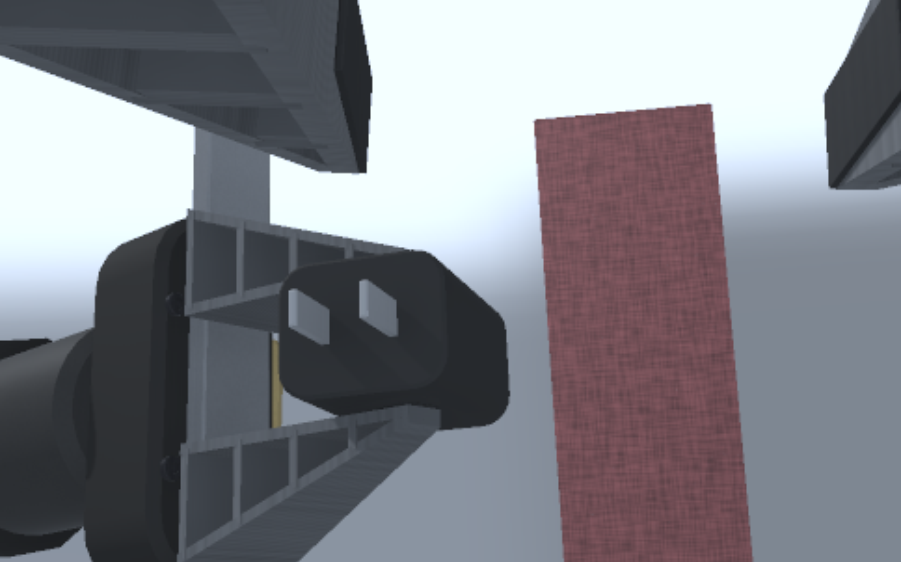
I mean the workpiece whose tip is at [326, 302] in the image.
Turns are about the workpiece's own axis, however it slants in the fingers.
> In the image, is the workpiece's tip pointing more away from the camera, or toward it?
toward
